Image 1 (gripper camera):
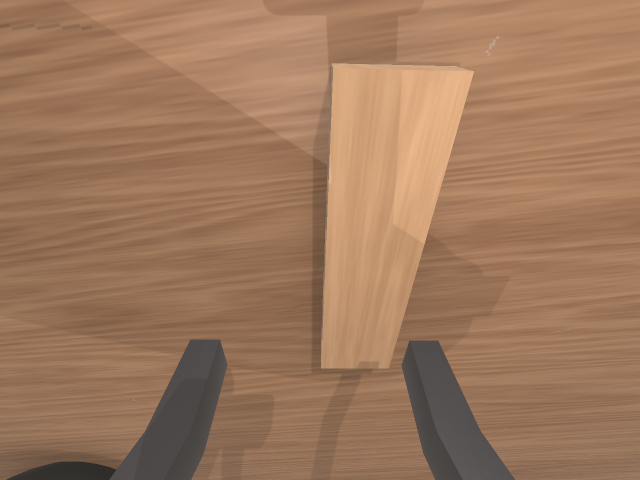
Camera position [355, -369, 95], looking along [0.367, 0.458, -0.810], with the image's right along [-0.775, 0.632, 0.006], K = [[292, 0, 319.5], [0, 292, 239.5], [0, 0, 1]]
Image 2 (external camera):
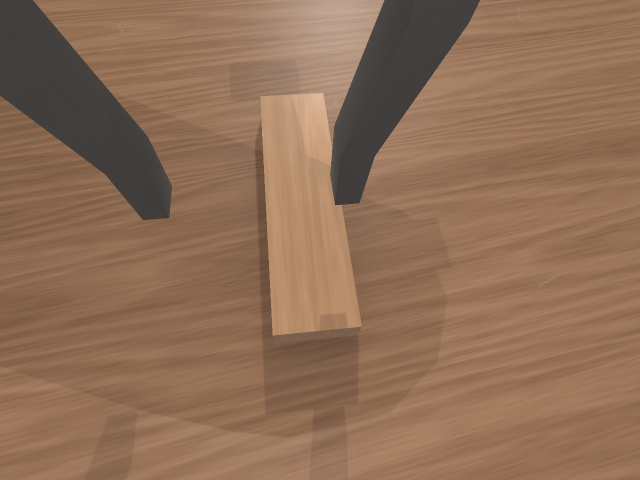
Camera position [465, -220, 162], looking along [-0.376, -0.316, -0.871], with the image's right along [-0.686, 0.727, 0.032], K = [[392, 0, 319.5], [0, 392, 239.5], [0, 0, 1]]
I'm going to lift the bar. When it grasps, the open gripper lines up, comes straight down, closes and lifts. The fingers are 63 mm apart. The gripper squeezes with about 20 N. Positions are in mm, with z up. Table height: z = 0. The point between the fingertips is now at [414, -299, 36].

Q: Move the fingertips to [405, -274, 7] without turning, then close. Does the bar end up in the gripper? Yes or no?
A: Yes

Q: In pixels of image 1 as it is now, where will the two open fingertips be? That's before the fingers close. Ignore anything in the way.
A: [294, 312] and [432, 313]
